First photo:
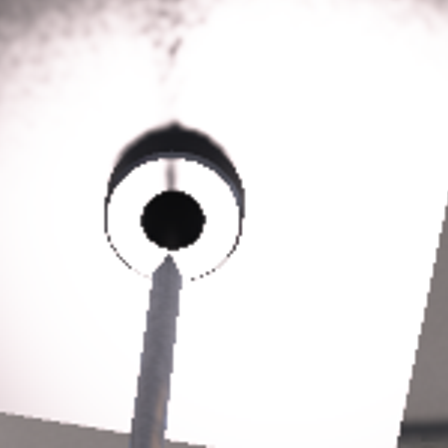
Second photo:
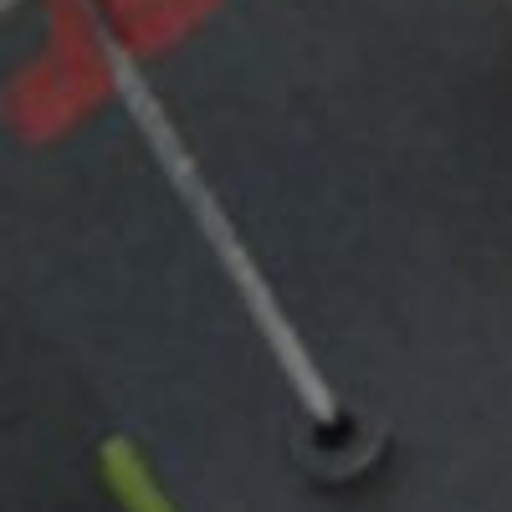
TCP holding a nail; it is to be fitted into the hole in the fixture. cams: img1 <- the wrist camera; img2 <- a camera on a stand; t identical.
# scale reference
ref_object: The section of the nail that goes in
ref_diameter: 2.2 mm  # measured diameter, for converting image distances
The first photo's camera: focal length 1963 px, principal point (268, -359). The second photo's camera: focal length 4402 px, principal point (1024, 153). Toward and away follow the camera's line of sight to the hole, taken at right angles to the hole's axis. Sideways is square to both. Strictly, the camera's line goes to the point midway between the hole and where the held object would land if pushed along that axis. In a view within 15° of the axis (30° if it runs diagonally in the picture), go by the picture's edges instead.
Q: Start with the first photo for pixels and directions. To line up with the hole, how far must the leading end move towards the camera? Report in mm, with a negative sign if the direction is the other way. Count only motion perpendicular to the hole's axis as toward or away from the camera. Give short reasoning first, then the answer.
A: The first photo: leading end at (169, 254), hole at (173, 220)
The second photo: leading end at (331, 423), hole at (334, 432)
Let g be the gap along the axis, d the offset away from the first photo's camera, and s the offset to the right in the first photo
s ≈ 0.1 mm
In the first photo it looks 2.4 mm out along the axis: 0.46 g + 0.89 d = 2.4
In the second photo it looks 0.9 mm out along the axis: 0.69 g - 0.72 d + 0.08 s = 0.9
Solving: g = 2.7 mm, d = 1.3 mm
So: 1.3
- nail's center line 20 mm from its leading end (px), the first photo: (150, 415)
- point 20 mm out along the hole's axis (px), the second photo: (258, 304)
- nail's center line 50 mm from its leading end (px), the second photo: (128, 82)
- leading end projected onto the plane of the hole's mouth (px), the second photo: (341, 439)
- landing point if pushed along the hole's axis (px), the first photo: (172, 236)
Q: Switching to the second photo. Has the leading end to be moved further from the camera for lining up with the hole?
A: yes
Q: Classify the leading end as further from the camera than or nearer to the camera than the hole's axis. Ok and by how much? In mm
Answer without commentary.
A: nearer, 1.3 mm
